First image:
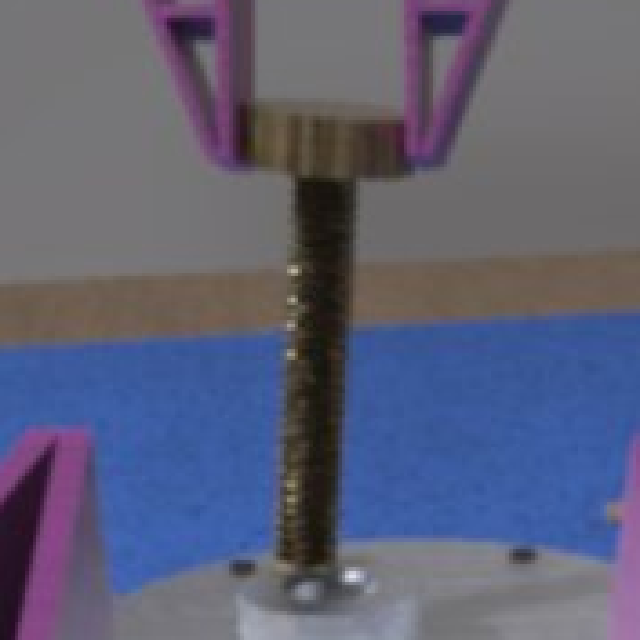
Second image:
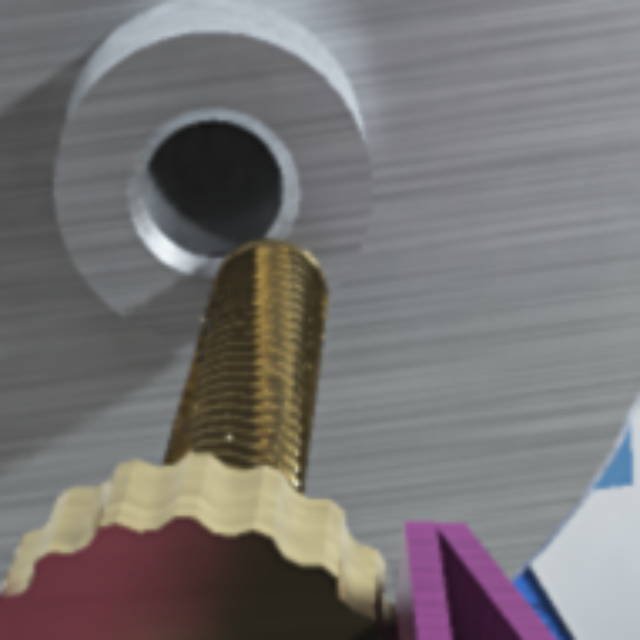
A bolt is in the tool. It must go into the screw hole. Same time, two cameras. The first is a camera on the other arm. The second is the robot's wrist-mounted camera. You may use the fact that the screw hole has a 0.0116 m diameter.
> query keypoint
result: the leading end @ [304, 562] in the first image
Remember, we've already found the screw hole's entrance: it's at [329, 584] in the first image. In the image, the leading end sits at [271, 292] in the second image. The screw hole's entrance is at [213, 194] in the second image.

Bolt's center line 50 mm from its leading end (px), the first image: [323, 220]
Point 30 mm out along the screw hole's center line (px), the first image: [320, 378]
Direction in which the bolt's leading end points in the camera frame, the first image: [-0.08, 0.94, 0.34]
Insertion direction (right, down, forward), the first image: [0.02, 0.94, 0.33]
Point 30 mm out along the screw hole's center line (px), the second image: [215, 333]
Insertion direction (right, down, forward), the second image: [-0.03, -0.53, 0.85]
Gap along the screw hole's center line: 0.6 mm
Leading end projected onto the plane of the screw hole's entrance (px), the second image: [270, 290]
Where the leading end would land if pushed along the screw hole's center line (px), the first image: [305, 566]

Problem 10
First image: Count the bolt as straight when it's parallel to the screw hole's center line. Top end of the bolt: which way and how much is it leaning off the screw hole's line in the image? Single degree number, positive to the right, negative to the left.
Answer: 5.7°

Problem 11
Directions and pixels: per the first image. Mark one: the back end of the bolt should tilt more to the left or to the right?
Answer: left

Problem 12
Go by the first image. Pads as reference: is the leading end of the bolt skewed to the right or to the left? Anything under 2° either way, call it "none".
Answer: Left

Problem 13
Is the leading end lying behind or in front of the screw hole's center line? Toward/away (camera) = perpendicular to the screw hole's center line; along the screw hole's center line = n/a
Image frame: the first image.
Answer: Behind

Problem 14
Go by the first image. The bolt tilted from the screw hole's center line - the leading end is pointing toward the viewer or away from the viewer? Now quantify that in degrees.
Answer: Away, 0.9°

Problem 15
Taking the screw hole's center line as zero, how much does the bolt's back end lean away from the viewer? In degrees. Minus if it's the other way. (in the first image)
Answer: -0.9

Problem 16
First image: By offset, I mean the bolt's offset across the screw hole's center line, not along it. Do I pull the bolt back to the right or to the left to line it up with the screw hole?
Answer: right

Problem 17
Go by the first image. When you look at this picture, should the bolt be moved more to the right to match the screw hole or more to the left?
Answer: right
